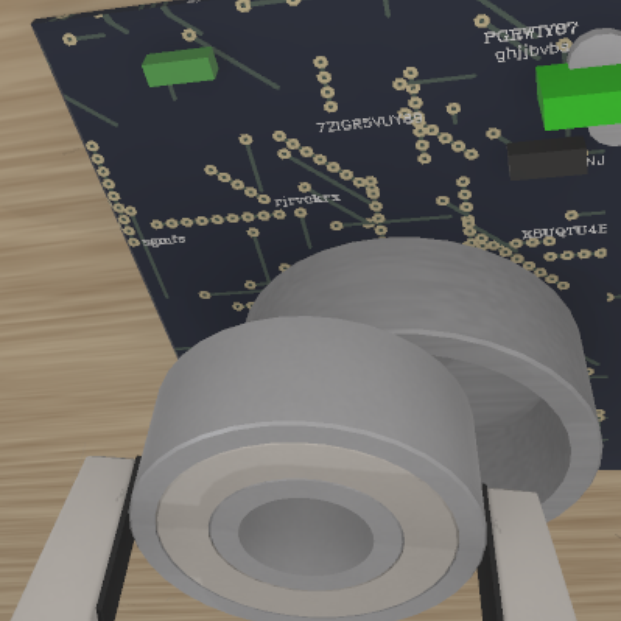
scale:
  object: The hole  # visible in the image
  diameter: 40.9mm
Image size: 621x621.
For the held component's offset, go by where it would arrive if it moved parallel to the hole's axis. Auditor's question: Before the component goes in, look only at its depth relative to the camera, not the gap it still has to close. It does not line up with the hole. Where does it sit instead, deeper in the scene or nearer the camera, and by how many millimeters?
Nearer the camera, 6 mm
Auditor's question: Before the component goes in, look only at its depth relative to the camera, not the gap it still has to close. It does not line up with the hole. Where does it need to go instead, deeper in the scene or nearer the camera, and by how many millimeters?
Deeper in the scene, 6 mm
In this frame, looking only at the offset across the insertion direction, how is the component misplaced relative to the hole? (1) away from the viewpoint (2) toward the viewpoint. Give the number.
2
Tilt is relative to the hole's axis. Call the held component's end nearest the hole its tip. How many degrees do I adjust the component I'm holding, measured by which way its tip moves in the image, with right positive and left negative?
2°
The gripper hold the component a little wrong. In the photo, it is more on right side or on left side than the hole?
Left side
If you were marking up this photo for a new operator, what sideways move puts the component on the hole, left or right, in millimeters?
Right, 12 mm
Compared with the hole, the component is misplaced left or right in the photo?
Left
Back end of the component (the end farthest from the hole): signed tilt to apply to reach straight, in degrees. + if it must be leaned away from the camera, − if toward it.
3°
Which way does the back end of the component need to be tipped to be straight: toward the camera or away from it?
The back end needs to be tipped away from the camera.
